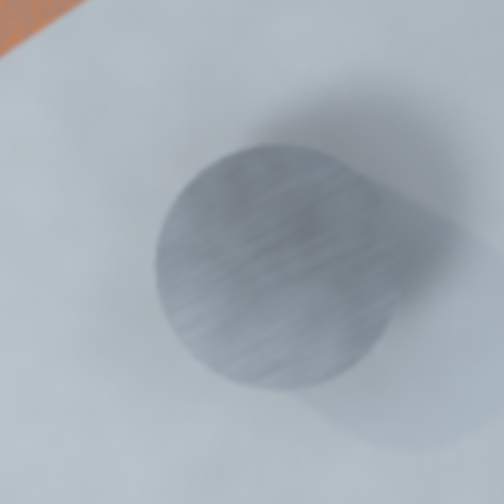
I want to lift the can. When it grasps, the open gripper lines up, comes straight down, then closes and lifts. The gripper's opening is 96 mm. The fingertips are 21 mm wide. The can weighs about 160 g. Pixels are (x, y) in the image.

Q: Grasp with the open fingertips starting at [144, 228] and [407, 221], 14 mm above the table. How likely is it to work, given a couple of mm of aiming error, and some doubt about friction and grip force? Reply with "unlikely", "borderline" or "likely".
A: likely
